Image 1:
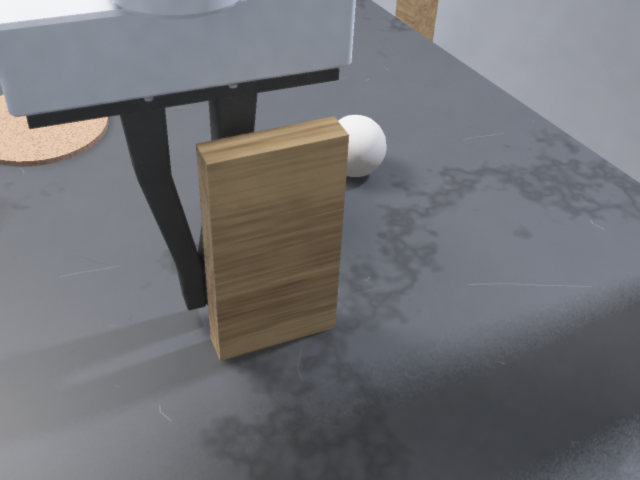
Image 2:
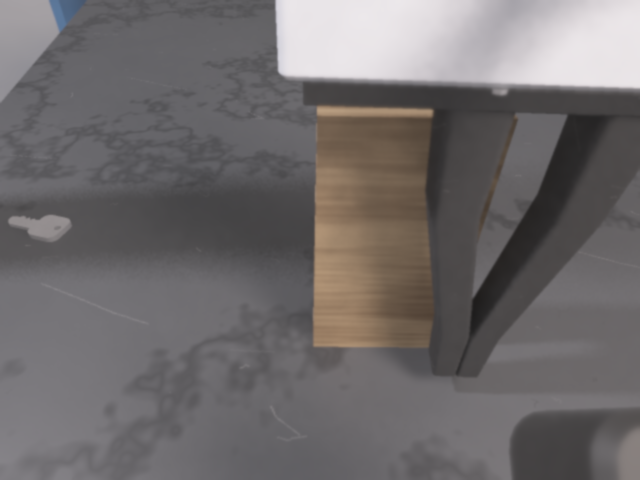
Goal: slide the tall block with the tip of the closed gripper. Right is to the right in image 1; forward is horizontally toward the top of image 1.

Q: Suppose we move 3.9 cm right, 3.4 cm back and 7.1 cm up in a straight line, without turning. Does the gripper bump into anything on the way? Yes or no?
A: Yes
